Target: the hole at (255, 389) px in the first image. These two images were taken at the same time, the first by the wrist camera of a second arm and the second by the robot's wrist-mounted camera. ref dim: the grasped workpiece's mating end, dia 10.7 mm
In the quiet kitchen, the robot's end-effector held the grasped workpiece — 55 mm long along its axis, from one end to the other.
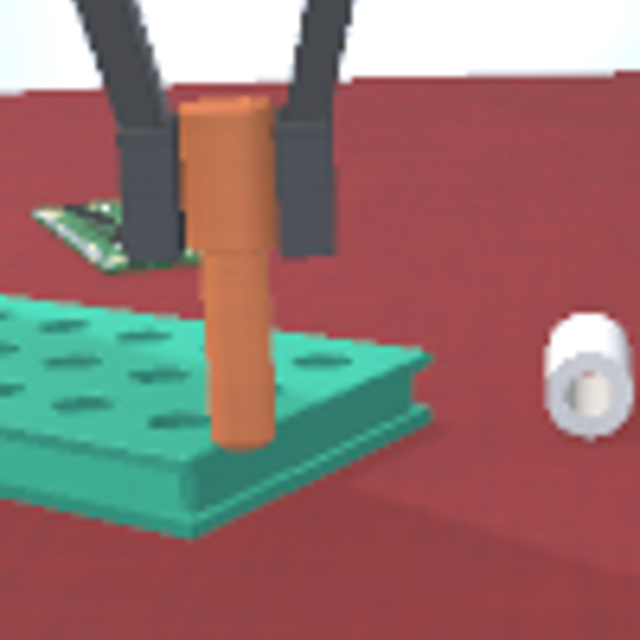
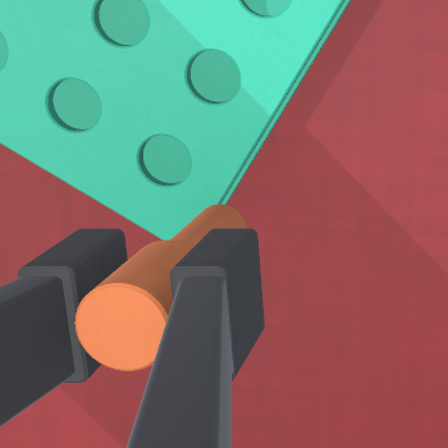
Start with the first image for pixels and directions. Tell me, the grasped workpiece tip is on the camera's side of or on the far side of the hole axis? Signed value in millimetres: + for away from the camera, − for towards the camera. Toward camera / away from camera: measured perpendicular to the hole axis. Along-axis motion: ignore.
-32
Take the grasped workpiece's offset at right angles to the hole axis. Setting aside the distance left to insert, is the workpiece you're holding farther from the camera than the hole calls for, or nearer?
Nearer
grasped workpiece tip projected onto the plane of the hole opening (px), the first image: (244, 443)
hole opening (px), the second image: (212, 77)
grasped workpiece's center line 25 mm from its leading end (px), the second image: (185, 264)
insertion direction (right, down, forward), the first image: [0.08, 0.96, 0.26]
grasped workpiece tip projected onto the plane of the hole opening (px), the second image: (223, 225)
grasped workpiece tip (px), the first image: (244, 442)
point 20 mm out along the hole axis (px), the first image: (249, 279)
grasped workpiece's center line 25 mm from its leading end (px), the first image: (236, 292)
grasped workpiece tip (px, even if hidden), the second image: (223, 226)
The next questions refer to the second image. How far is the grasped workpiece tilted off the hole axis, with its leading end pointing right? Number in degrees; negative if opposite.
0
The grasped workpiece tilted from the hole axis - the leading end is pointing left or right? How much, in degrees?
0 deg
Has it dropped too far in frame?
Yes
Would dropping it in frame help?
No
